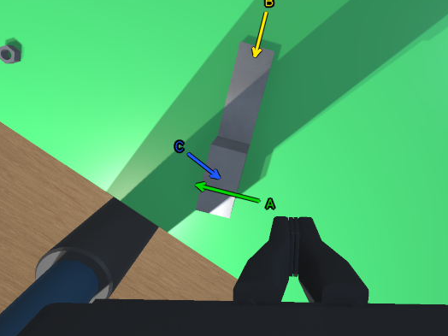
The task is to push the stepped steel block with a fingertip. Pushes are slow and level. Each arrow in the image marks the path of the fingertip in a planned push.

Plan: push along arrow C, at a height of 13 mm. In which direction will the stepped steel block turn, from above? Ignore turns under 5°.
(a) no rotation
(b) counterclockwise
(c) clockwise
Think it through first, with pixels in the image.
The push goes from (188, 154) to (218, 177).
In the image, it goes mostly right.
The center of mass is at (229, 154).
The push's line passes below the center of mass.
Pushing right, below the center of mass, turns it counterclockwise.
Answer: b
